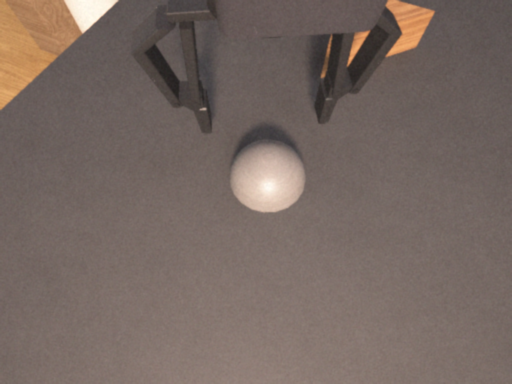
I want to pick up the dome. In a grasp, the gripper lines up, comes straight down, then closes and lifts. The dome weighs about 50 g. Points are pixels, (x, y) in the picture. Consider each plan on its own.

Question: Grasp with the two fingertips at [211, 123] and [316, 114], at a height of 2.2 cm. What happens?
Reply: The fingers miss it, and close on air.

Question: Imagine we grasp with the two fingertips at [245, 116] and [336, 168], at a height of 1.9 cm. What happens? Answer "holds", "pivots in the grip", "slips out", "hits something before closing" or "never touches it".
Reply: slips out

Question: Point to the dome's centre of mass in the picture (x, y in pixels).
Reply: [267, 170]
